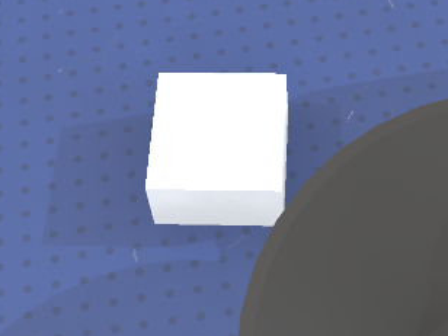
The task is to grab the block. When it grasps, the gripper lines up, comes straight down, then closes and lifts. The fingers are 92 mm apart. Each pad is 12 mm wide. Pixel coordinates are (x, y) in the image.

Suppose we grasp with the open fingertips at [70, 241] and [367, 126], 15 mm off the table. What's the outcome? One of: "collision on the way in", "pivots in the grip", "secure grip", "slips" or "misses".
secure grip
